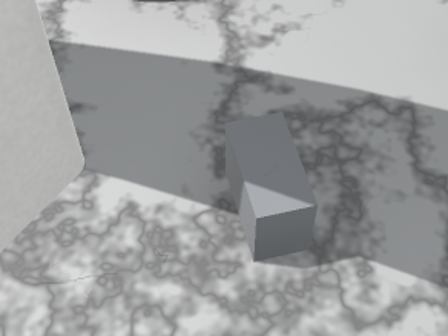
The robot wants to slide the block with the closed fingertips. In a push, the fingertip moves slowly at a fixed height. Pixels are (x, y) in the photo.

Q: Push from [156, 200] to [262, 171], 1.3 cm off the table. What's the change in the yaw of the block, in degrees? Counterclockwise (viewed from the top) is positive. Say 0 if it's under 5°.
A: -46
